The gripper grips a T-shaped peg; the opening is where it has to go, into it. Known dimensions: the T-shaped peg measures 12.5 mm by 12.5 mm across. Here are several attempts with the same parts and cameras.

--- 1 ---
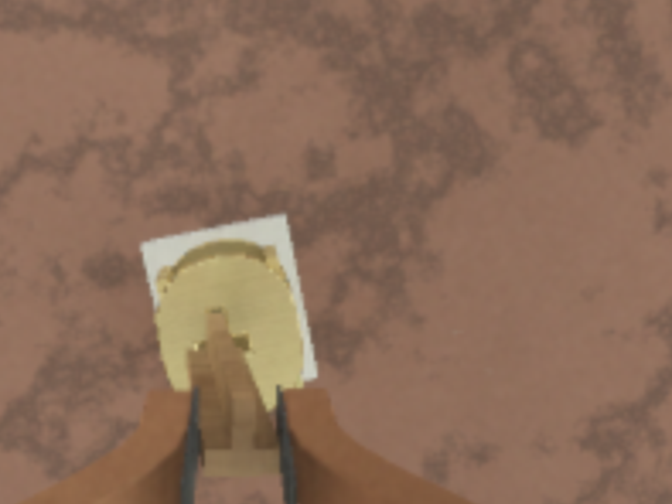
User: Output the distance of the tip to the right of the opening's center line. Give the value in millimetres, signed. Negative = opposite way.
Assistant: -1.3

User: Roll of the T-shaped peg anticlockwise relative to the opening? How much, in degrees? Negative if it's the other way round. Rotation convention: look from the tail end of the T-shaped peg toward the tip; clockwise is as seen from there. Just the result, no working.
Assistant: -13

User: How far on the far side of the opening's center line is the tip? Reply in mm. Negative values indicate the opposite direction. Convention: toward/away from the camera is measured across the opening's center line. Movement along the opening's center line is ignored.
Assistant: -3.1

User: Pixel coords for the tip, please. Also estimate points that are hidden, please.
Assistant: (214, 340)

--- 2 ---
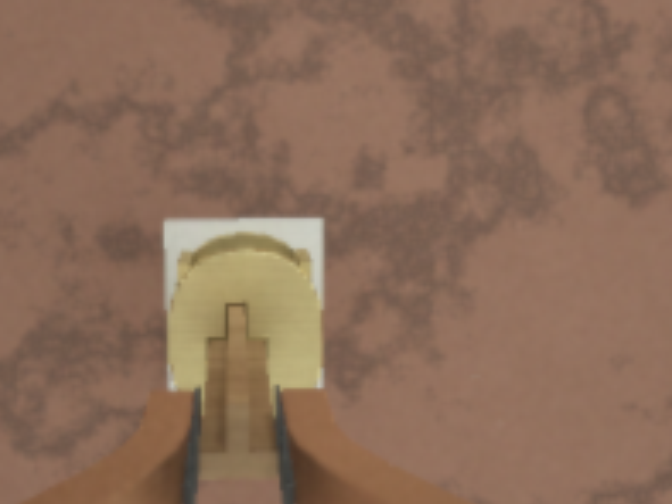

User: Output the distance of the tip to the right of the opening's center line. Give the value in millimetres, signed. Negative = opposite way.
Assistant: 0.0

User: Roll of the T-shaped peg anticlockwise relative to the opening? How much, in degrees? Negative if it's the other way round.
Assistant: 0

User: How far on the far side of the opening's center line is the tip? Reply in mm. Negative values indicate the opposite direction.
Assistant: 0.0

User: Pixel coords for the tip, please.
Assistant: (236, 332)

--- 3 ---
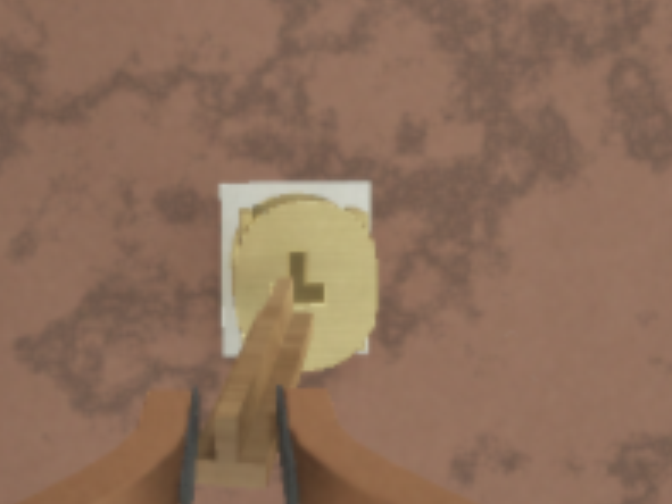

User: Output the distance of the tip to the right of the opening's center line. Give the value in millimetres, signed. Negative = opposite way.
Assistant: -4.4

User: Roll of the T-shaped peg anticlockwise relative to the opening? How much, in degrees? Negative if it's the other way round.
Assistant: 0

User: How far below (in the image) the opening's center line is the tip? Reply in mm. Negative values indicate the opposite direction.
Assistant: 3.0

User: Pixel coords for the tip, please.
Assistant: (286, 304)

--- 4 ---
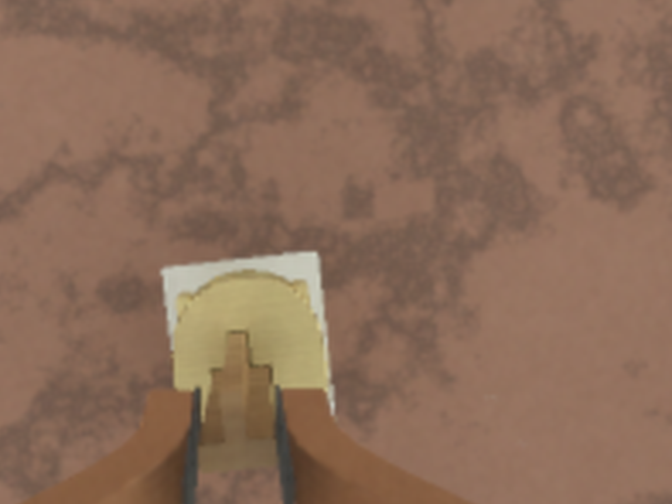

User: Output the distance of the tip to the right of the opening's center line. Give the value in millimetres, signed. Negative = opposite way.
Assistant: 0.0

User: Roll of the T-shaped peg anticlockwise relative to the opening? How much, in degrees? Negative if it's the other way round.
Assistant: 0

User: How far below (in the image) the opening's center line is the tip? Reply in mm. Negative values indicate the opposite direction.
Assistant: 0.0

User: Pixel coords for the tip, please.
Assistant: (240, 361)

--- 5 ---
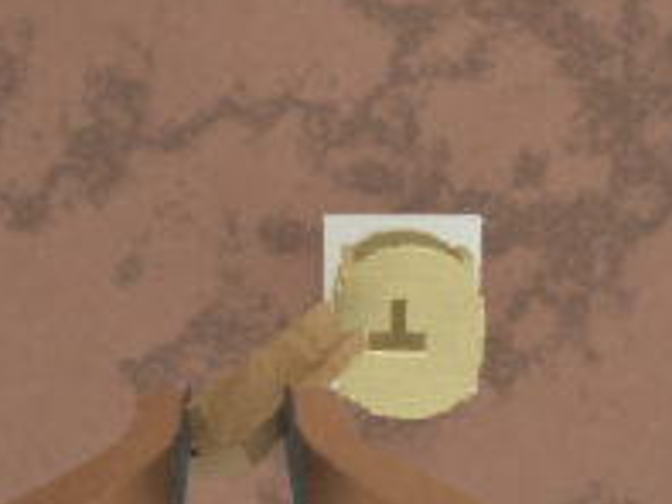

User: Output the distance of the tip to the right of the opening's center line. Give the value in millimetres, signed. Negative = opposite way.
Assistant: -14.8

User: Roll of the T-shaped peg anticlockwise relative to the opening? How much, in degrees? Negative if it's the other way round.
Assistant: 24

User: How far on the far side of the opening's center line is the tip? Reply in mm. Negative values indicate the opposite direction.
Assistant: -3.8

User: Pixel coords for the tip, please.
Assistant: (332, 327)

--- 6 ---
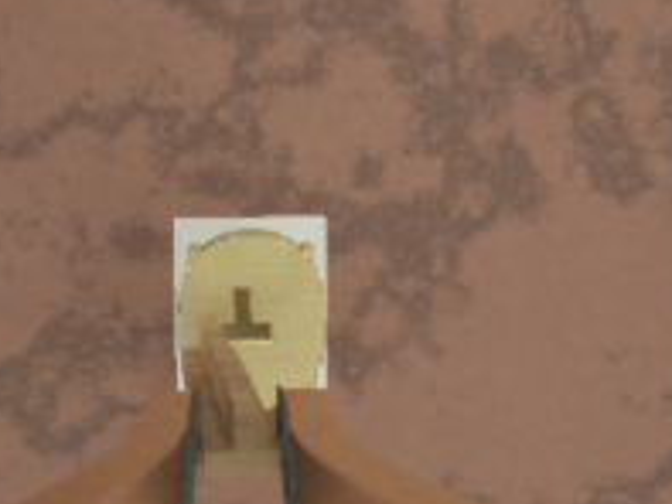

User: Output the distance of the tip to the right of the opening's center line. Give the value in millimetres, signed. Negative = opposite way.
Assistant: -8.3

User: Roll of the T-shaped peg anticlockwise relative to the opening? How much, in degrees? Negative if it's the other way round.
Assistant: 0

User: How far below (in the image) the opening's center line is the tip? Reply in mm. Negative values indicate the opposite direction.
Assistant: 4.0

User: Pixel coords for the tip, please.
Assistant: (207, 339)

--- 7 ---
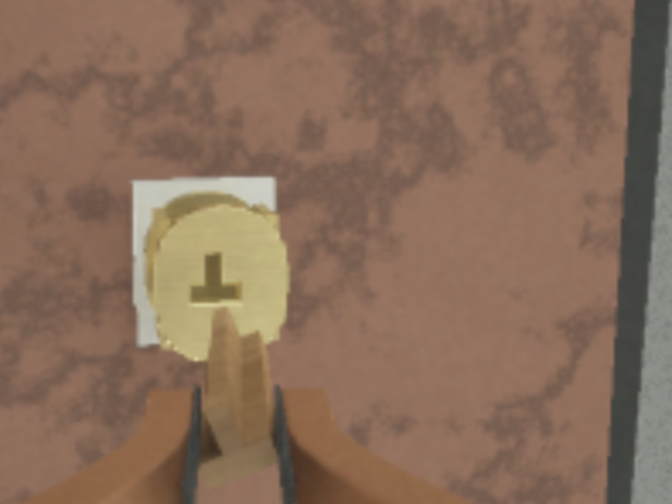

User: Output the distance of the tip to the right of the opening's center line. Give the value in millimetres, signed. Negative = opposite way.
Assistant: -1.2

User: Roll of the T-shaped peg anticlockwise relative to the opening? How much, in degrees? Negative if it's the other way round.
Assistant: 21

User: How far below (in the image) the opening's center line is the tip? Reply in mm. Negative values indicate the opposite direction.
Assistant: 4.9

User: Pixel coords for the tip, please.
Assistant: (230, 332)

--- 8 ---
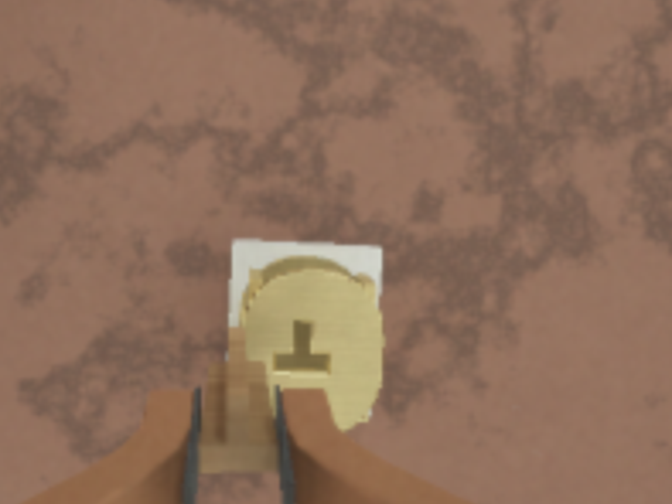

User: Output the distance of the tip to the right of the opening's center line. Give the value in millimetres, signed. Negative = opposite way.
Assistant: -15.9

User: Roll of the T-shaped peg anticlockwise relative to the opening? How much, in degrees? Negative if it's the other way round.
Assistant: 3

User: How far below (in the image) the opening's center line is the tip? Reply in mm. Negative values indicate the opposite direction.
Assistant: -1.4

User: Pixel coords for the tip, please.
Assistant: (237, 354)
